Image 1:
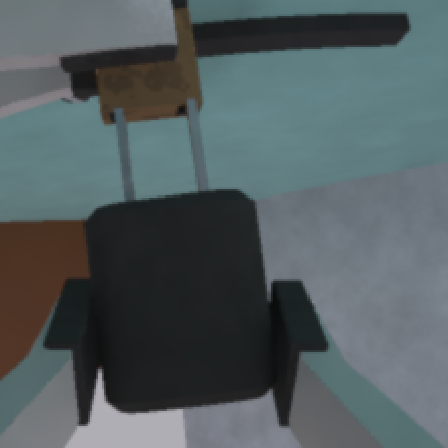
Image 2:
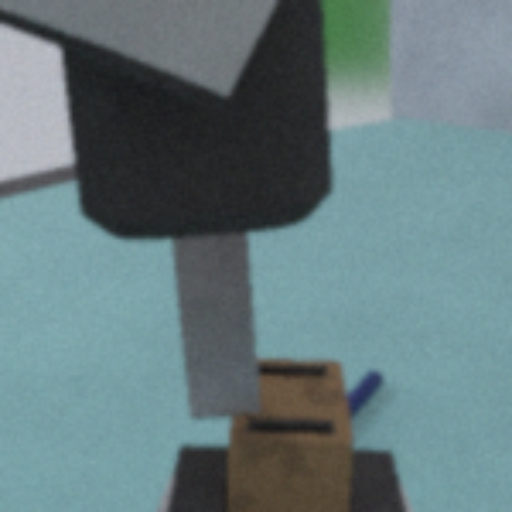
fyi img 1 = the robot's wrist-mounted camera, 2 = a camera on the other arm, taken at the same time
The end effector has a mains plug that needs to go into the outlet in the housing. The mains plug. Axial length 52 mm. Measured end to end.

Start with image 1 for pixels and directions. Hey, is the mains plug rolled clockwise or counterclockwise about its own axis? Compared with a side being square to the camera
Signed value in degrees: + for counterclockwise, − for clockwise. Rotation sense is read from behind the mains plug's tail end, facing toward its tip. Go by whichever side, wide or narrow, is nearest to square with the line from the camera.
0
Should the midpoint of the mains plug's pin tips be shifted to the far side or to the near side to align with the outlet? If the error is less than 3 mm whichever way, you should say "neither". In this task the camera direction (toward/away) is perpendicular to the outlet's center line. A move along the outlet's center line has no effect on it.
far side
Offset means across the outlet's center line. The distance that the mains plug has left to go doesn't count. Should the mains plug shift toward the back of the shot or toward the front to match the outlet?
Toward the back
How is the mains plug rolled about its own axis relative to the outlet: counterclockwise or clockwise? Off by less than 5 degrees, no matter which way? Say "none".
none
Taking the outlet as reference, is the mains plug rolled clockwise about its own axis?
no
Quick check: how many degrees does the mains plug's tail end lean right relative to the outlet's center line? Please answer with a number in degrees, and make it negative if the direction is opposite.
1
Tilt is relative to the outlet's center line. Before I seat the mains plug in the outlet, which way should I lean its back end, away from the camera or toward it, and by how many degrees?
Away from the camera, by 5 degrees.
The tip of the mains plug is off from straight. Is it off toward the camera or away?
away
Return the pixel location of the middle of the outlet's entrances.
[151, 113]
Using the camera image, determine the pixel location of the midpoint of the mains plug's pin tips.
[155, 107]
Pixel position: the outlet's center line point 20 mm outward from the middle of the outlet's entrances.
[163, 217]
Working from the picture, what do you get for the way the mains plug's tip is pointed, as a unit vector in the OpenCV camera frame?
[-0.12, -0.99, 0.03]
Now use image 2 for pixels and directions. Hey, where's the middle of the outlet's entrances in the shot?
[290, 396]
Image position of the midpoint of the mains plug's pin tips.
[225, 387]
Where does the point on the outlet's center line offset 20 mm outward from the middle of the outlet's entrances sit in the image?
[297, 189]
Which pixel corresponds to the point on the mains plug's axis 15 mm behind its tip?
[212, 235]
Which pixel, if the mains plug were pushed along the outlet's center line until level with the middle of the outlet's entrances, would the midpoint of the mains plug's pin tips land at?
[225, 392]
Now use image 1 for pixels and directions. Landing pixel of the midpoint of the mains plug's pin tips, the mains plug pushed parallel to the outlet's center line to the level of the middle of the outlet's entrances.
[154, 104]
